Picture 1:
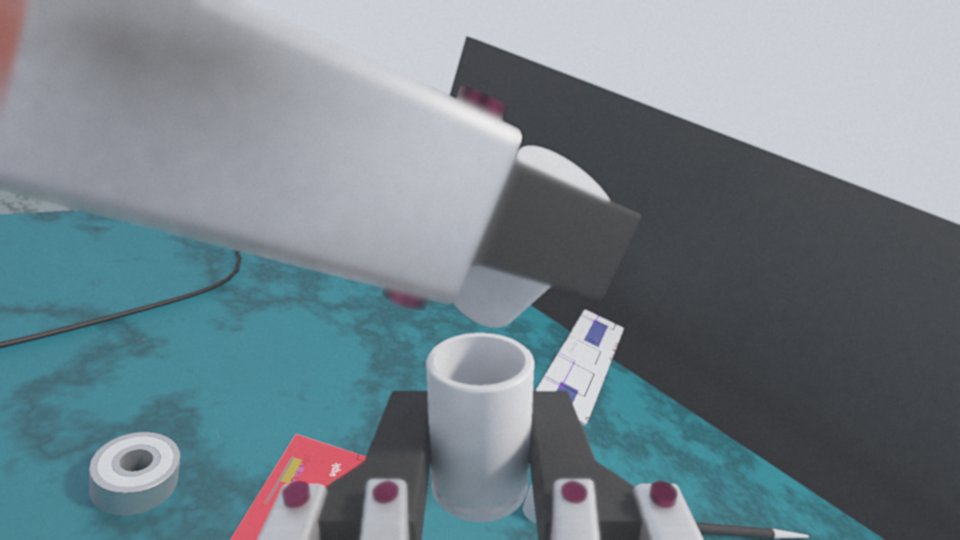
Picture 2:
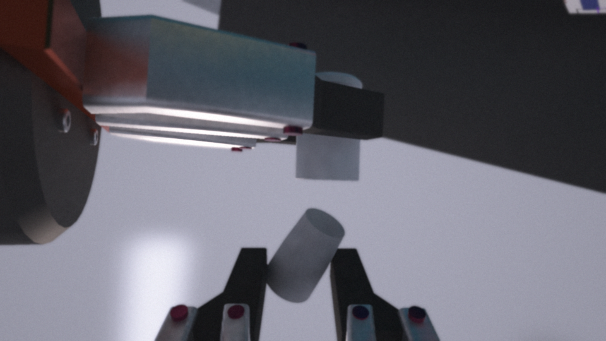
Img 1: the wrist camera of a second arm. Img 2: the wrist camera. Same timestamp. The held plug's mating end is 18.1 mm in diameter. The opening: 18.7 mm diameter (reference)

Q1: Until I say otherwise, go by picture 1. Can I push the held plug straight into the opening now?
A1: No. Tilt the held plug's back end 30° to the left and 18° away from the viewer, pivoting on its tip. Then slide it straight in.
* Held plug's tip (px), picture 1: (480, 295)
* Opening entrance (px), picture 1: (480, 358)
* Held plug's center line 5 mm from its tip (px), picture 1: (494, 278)
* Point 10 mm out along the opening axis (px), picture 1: (480, 315)
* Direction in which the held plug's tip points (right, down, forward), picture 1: [-0.50, 0.66, 0.56]
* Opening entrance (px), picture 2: (326, 180)
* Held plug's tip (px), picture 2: (325, 222)
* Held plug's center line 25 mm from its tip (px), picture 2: (291, 275)
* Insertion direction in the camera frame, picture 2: [0.03, -1.00, 0.03]
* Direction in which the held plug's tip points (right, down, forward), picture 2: [0.47, -0.82, -0.33]
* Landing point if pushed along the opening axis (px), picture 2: (326, 180)
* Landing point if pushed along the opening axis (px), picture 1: (480, 358)
